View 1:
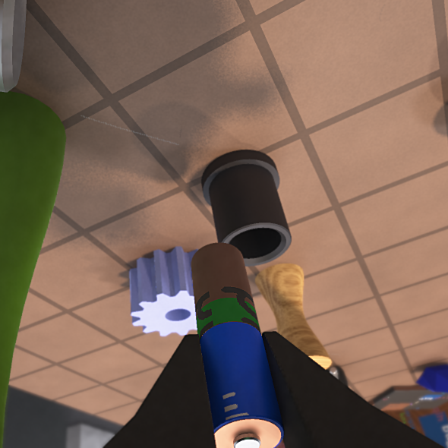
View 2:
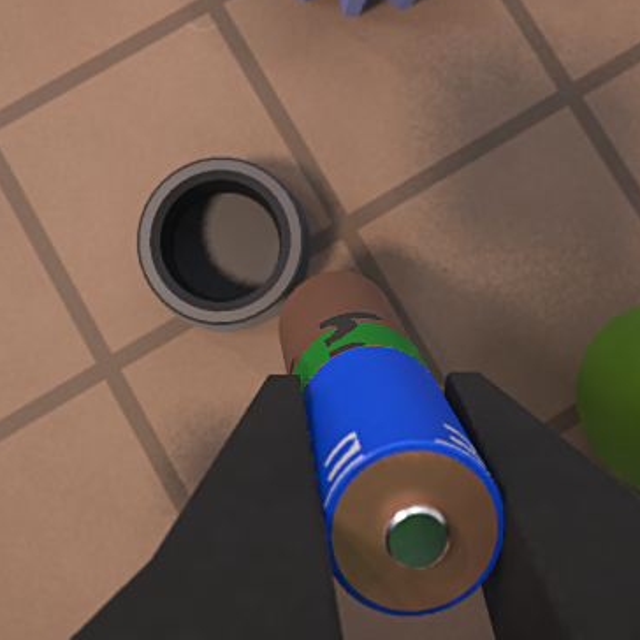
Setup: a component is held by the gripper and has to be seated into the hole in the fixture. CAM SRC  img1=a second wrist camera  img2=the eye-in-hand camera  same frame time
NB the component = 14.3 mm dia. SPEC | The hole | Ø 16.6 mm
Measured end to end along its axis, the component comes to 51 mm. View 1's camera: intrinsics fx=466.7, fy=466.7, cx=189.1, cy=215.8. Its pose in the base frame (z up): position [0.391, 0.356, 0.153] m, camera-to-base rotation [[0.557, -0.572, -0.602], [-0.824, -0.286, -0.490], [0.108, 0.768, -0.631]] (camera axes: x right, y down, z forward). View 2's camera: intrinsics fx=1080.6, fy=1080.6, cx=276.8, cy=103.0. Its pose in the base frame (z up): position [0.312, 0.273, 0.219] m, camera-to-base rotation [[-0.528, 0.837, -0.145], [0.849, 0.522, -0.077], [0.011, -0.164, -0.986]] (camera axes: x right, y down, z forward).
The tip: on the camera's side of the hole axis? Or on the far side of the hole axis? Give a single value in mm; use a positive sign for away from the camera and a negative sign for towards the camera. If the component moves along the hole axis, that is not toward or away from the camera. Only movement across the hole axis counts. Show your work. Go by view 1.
Tip at [217, 262], hole at [255, 246]
Gap along the axis ≈ 12.0 mm
Pushed straight in, it lands at [211, 227]
Its miss has a component of 27.8 px towards the camera
Scale that way ≈ 1.95 px/mm
Offset = 27.8 / 1.95 = 14.3 mm
Final answer: -14.3
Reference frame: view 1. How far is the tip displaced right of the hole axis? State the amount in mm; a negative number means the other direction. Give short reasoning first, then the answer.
Tip at [217, 262], hole at [255, 246]
Gap along the axis ≈ 12.0 mm
Pushed straight in, it lands at [211, 227]
Its miss has a component of 39.7 px left
Scale that way ≈ 3.36 px/mm
Offset = 39.7 / 3.36 = 11.8 mm
Final answer: -11.8
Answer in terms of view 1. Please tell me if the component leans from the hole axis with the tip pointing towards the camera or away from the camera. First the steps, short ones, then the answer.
If it were straight, the component would be seen about 57° from end-on
It's seen about 41° from end-on
Its back end leans 57 - 41 = 16° towards the camera, so its tip points away from the camera
Final answer: away
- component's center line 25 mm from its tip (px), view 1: [228, 333]
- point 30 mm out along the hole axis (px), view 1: [277, 337]
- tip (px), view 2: [336, 327]
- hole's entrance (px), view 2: [220, 239]
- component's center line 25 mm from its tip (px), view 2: [366, 405]
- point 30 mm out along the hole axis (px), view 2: [209, 228]
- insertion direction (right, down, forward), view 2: [-0.01, 0.16, 0.99]
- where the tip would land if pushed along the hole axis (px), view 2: [330, 323]
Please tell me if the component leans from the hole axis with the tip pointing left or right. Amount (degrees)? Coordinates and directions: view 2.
3° left
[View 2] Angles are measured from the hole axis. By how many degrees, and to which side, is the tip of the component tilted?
3° to the left
